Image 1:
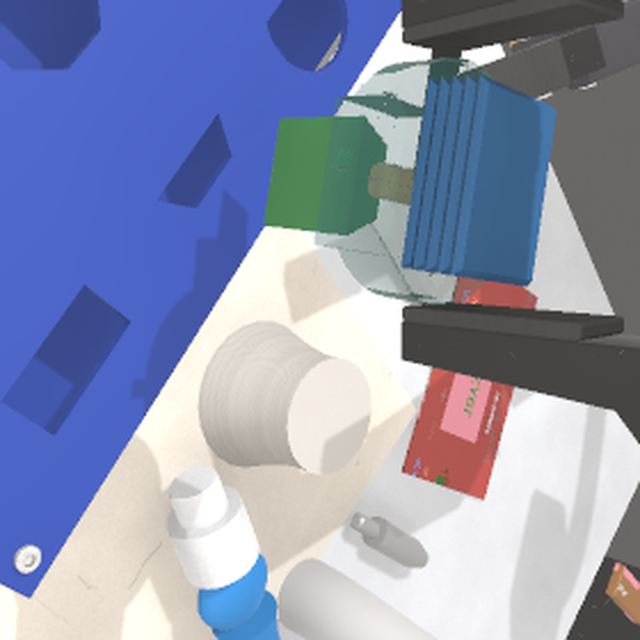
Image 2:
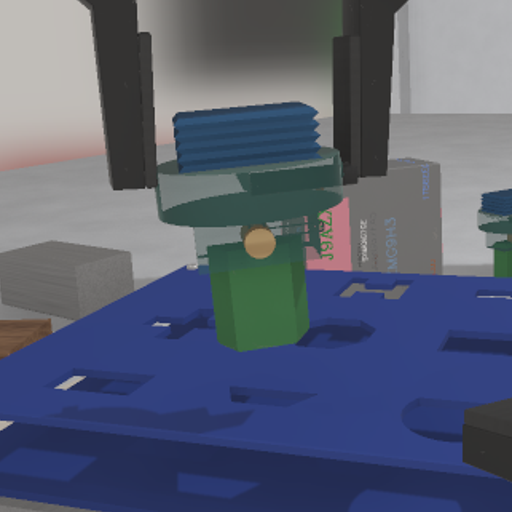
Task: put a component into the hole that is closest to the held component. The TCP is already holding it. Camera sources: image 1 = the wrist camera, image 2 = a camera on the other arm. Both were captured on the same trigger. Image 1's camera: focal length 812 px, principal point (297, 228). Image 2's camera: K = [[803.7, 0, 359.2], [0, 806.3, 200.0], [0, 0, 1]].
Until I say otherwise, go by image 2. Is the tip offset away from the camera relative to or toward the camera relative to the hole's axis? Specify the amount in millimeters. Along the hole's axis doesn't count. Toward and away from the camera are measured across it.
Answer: toward, 8.1 mm
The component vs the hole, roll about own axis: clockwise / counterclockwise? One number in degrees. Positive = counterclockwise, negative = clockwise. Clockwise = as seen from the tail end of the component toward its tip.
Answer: 30
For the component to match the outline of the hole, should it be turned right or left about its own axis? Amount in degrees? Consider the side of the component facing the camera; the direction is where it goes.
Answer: left, 30°
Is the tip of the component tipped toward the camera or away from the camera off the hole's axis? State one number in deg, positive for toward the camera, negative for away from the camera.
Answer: -1
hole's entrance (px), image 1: (201, 168)
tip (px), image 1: (284, 174)
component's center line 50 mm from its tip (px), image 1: (507, 186)
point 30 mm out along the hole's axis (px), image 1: (301, 166)
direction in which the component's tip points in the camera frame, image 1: [-0.67, -0.08, 0.74]
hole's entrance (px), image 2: (266, 397)
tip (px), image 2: (266, 342)
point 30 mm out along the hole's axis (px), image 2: (258, 271)
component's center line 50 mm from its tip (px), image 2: (242, 113)
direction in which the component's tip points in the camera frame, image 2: [0.07, 0.98, 0.20]
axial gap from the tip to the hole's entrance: 16.1 mm
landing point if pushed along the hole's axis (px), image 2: (270, 411)
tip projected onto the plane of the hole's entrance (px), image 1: (233, 175)
